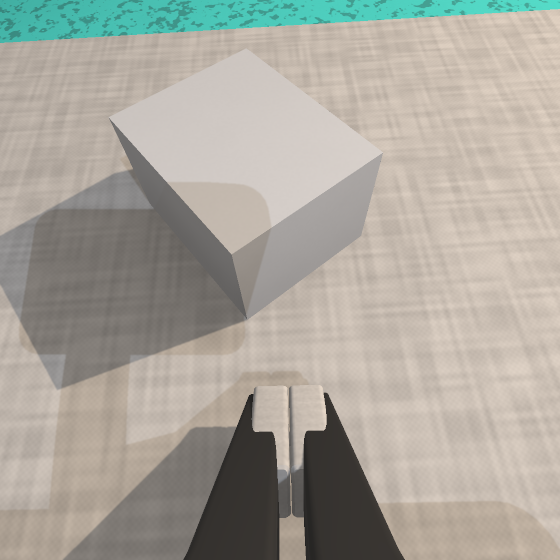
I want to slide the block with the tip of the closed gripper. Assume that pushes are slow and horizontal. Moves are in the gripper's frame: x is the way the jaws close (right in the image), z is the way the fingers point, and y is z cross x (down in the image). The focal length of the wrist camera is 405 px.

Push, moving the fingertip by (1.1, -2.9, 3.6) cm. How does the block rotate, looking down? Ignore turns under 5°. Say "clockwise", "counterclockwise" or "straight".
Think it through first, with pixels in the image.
The push goes from (288, 407) to (326, 231).
In the image, it goes mostly up.
The center of mass is at (246, 182). Projected to the push's height, it's at (250, 204).
The push's line passes right of the center of mass.
Pushing up, right of the center of mass, turns it counterclockwise.
Answer: counterclockwise

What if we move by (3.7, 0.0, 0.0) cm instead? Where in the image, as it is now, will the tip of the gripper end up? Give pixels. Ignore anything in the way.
(462, 403)
